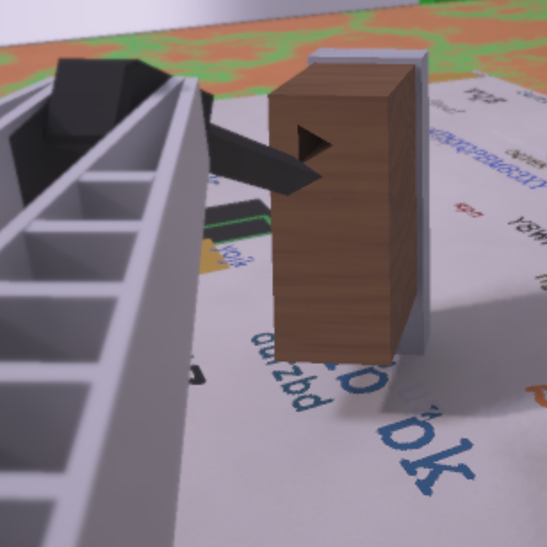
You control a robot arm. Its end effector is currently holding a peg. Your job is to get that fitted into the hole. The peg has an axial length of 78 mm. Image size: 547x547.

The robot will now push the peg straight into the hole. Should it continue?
No. Tilt the peg's rear end 4.2° right and 24.7° down in the image, pivoting on its tip. Move the peg 4 mm left. Then slide it straight in.
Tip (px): x=301, y=176
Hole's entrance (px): x=310, y=145
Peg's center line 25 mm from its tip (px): x=253, y=159
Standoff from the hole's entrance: 22 mm
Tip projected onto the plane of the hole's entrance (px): x=328, y=146
